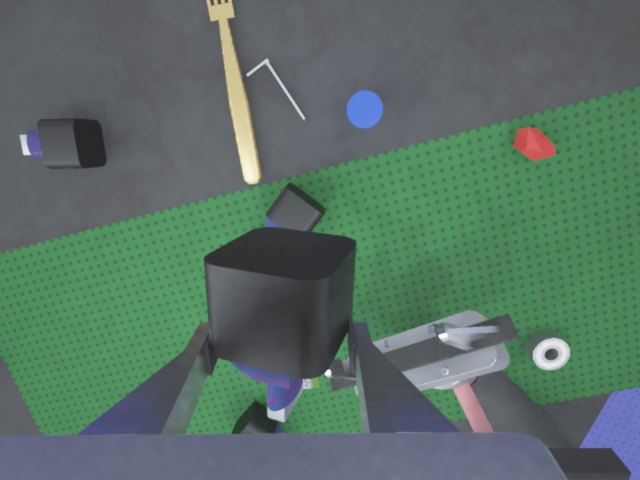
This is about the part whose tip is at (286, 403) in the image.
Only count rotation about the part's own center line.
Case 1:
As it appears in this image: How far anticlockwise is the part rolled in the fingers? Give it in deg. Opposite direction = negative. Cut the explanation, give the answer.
-19.0
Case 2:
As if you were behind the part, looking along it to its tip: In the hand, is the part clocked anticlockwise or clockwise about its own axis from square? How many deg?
Clockwise, 19.0°
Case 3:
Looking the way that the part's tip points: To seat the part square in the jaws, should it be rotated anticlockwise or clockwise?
Anticlockwise
